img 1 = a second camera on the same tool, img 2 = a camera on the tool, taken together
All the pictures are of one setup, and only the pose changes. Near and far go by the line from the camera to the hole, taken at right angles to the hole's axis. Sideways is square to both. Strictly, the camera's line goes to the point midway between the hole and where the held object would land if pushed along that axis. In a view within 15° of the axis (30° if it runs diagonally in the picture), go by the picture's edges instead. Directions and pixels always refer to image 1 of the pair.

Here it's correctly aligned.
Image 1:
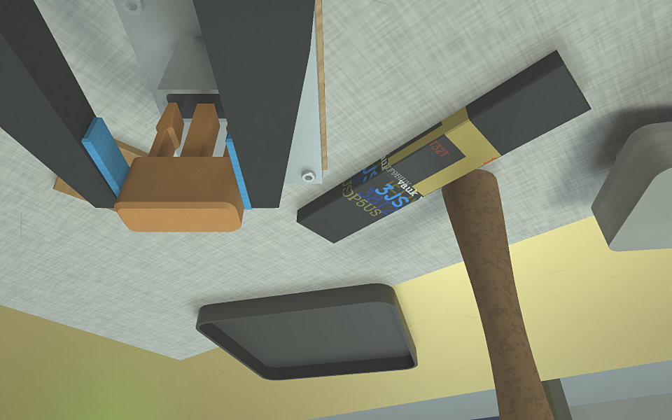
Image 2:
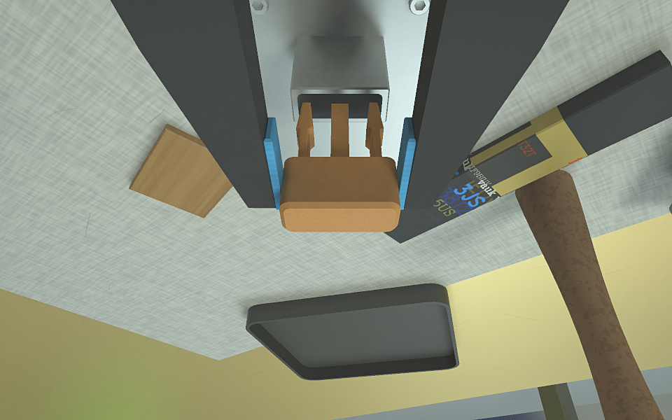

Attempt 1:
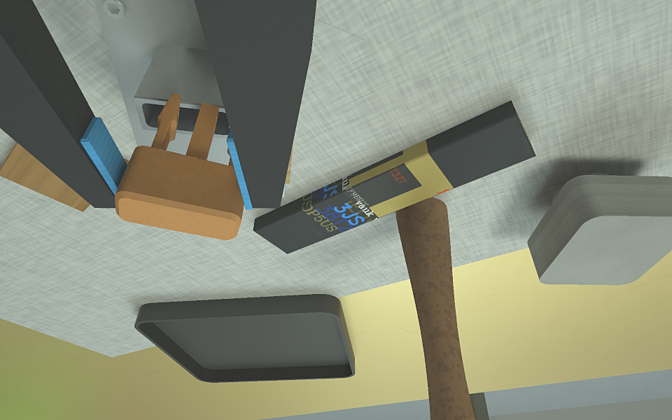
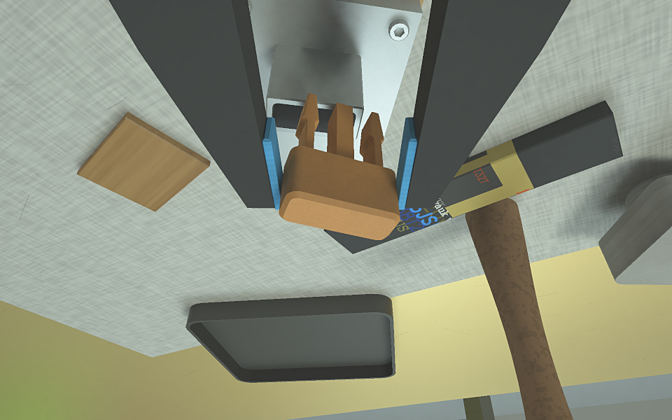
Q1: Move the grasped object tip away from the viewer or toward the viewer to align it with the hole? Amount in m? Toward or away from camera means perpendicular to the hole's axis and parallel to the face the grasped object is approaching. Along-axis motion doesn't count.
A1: 0.006 m away
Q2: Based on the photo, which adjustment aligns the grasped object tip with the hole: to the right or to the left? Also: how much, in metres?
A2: 0.005 m left
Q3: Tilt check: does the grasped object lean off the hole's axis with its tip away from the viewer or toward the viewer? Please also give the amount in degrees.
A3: 0.0°
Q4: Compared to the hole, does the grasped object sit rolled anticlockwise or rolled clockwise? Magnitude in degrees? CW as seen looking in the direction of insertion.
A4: 11.5° clockwise
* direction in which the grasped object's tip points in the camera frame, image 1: [0.00, -0.78, 0.62]
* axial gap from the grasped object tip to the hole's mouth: 0.002 m

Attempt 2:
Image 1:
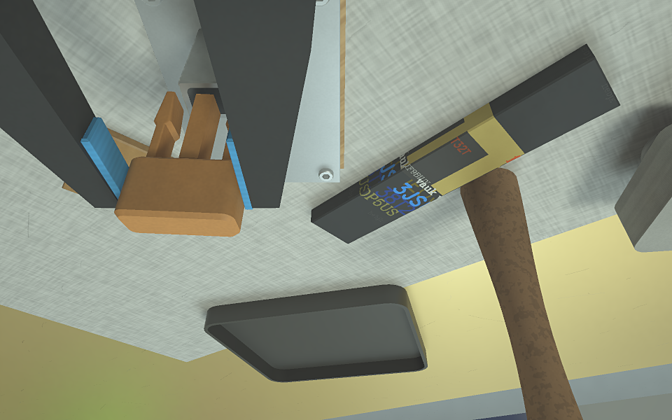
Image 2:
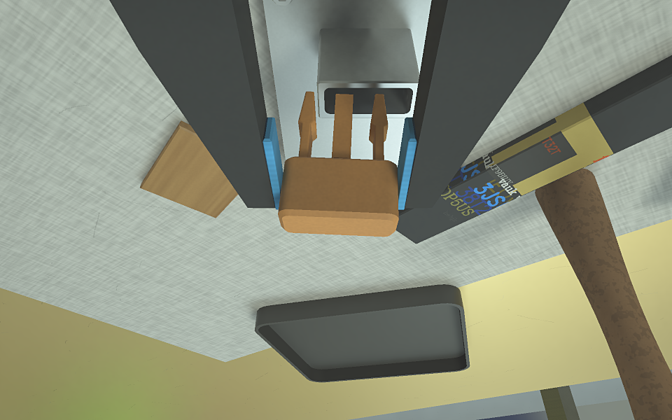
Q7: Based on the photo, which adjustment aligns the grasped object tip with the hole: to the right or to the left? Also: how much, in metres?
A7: 0.006 m right
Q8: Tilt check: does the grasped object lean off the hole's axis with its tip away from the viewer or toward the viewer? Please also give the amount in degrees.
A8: 9.8° toward
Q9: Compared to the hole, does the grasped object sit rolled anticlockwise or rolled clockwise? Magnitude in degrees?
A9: 0.4° clockwise
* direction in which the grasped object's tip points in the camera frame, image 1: [0.05, -0.88, 0.48]
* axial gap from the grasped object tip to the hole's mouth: 0.001 m

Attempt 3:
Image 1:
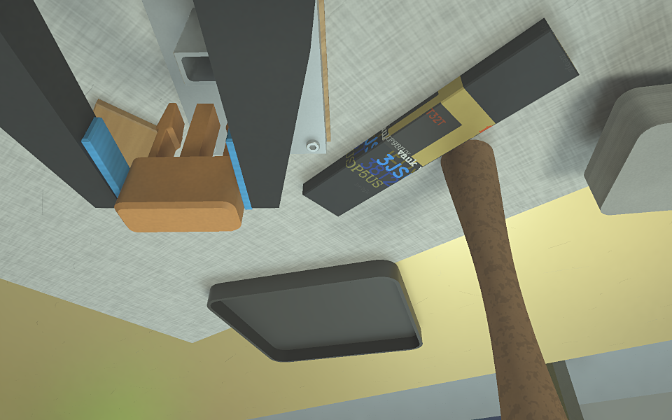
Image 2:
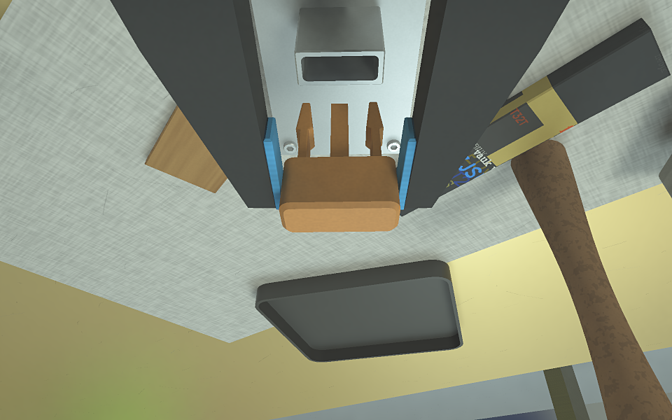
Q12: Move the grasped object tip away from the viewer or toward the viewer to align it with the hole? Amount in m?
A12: 0.000 m
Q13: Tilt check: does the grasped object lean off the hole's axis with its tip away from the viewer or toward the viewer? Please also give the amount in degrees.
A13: 0.1° toward
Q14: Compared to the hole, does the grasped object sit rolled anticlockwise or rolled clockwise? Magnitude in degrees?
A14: 0.0°
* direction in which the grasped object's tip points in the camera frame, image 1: [0.00, -0.78, 0.62]
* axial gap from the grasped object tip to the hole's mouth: 0.020 m
